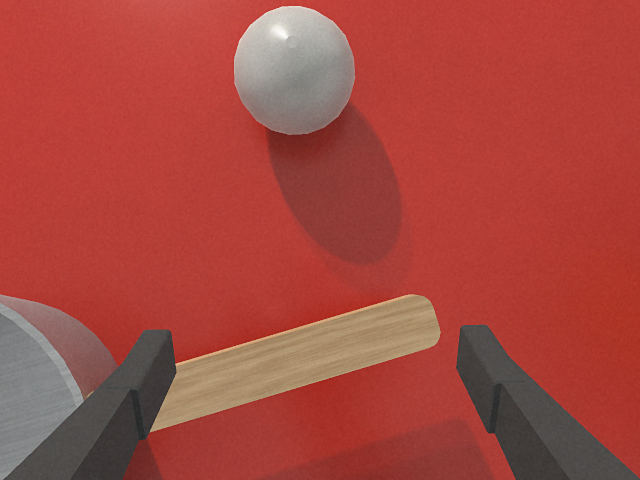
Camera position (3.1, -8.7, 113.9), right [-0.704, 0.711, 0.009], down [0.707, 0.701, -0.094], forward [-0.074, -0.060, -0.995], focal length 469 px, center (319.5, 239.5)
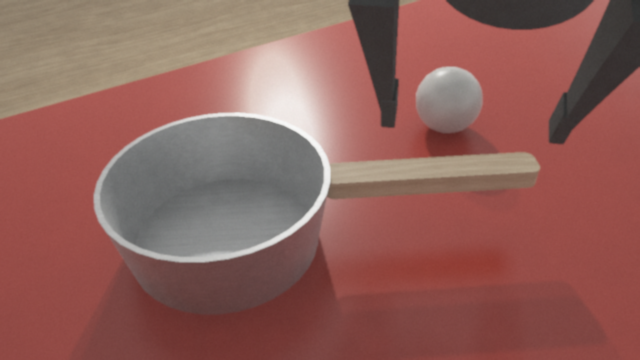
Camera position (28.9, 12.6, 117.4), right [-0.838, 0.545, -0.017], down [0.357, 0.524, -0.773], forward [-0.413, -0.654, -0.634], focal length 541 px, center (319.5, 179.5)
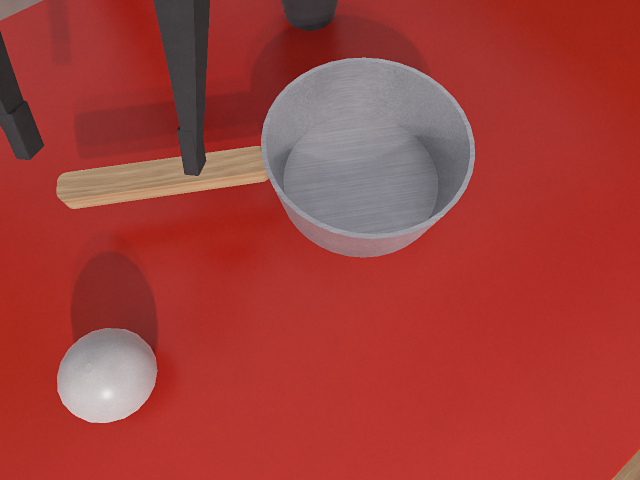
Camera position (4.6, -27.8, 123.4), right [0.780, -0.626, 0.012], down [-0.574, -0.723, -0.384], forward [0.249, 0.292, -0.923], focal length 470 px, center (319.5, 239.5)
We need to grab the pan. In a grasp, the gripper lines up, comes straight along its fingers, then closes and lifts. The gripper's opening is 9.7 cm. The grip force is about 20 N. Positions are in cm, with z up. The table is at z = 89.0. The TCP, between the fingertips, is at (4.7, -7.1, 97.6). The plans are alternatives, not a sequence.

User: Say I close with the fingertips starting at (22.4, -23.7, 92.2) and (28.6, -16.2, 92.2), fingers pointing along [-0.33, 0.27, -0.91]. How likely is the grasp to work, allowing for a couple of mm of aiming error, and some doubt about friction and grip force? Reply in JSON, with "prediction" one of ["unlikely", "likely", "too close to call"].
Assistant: {"prediction": "unlikely"}

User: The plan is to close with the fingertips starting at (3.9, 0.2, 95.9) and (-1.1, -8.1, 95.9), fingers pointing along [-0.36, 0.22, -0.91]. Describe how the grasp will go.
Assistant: The fingers miss it, and close on air.

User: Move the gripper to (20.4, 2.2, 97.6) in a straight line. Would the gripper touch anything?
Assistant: No.
